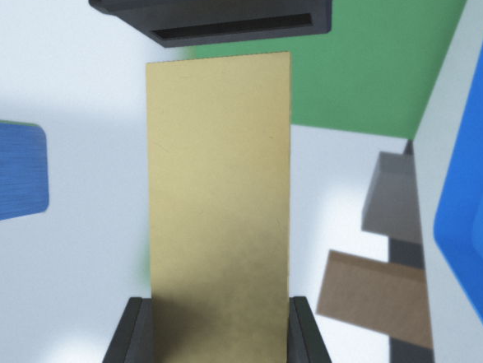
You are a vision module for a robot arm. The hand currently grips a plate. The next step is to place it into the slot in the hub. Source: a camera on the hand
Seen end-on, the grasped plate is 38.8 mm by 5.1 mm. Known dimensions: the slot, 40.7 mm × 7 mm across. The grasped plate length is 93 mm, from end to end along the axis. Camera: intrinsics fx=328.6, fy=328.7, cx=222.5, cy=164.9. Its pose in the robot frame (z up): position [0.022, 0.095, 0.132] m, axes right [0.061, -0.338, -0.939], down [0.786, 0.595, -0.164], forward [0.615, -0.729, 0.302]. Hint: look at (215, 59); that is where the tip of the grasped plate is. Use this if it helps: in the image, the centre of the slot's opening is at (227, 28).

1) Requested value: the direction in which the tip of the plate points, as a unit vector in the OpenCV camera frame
[-0.01, -1.00, -0.08]
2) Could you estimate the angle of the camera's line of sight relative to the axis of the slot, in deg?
69.3°
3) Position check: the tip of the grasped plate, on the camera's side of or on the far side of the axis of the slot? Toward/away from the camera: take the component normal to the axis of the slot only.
Far side
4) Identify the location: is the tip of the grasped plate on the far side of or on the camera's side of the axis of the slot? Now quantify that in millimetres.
Far side, 2.8 mm
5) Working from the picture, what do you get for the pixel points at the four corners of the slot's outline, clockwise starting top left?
(150, 31), (310, 13), (311, 25), (163, 40)
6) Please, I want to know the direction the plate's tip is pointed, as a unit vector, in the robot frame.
[-0.83, -0.53, 0.14]
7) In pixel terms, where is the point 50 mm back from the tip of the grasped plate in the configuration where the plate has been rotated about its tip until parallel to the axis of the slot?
(211, 248)
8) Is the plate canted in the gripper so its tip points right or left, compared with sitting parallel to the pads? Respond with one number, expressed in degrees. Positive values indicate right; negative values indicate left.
0.0
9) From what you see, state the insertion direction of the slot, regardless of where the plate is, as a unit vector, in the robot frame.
[-0.80, -0.58, 0.13]
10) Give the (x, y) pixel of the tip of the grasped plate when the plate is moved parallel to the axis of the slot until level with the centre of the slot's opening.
(216, 32)
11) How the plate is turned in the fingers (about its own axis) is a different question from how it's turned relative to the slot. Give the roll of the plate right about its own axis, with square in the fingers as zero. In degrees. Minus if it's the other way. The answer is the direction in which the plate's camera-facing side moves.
-17.3
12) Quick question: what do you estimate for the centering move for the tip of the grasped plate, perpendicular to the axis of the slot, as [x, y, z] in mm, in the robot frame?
[-1.4, 1.1, -3.7]
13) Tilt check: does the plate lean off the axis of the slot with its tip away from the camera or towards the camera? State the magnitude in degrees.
Towards, 2.8°
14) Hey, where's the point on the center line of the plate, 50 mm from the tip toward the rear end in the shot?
(217, 245)
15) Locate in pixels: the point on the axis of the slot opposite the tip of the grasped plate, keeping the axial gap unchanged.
(227, 56)
